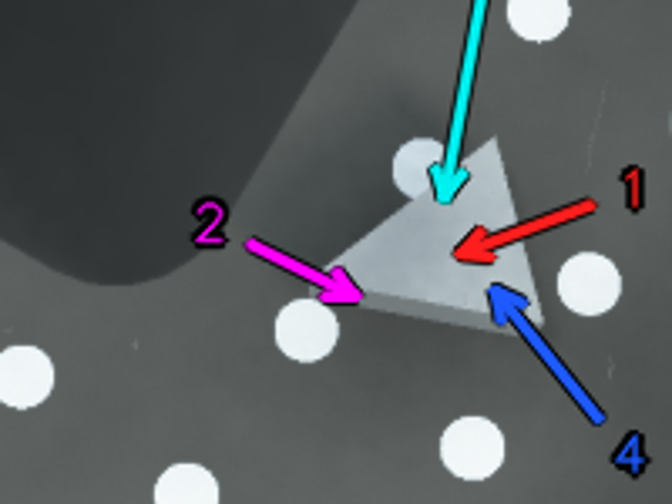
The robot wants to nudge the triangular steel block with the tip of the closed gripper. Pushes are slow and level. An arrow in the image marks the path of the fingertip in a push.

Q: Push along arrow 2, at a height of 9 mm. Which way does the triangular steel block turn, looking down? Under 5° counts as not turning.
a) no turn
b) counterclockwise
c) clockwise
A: b
